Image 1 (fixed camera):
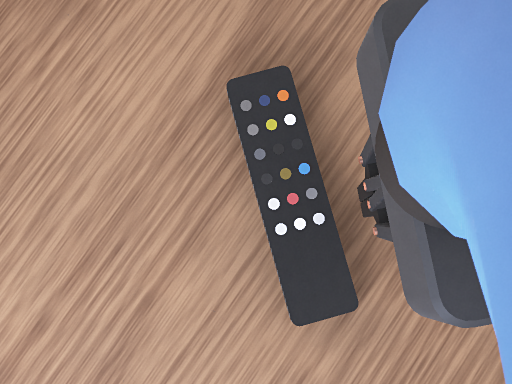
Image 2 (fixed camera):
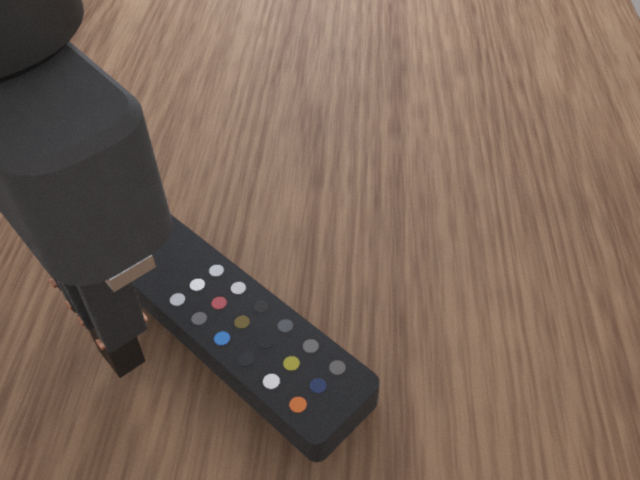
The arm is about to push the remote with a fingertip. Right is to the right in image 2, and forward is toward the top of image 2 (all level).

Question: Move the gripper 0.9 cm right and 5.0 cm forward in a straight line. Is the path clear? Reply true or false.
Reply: false
